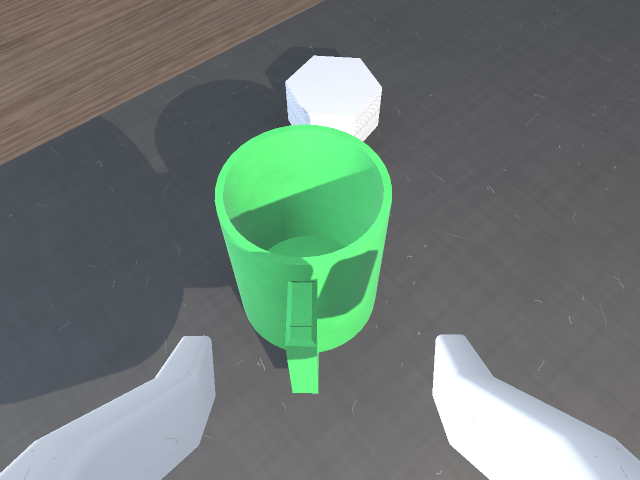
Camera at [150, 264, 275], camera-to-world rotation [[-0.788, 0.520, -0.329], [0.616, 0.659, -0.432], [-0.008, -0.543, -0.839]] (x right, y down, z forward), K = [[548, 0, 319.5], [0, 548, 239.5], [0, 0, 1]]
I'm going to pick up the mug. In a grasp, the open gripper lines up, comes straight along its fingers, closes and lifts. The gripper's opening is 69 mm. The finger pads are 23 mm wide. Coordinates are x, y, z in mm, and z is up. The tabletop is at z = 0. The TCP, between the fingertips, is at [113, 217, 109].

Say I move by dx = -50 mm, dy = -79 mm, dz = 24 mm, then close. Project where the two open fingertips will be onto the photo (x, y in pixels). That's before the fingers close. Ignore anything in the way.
[203, 102] and [390, 100]

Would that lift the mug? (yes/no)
no
